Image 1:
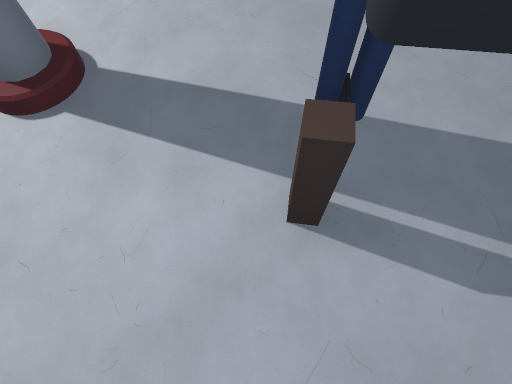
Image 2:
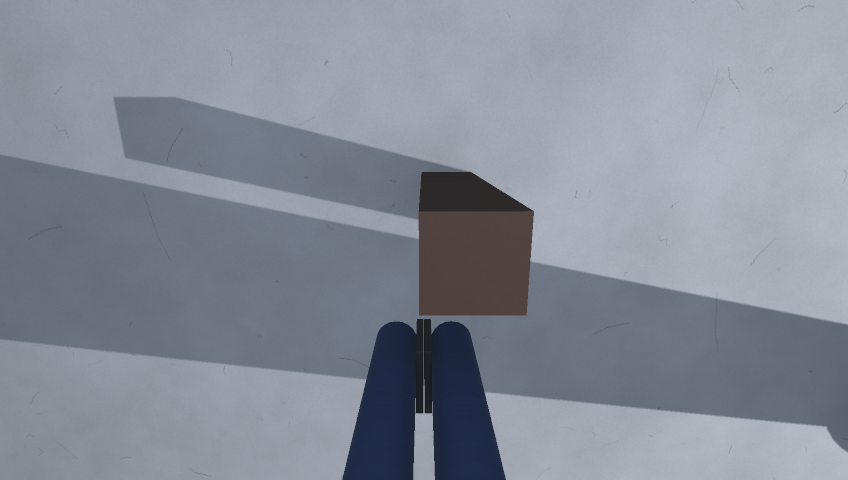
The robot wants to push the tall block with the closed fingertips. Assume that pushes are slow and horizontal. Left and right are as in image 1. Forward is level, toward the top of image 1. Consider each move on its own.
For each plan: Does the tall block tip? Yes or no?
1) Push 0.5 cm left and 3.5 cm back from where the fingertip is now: Yes
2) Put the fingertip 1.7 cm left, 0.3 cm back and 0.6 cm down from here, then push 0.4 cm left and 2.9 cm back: Yes
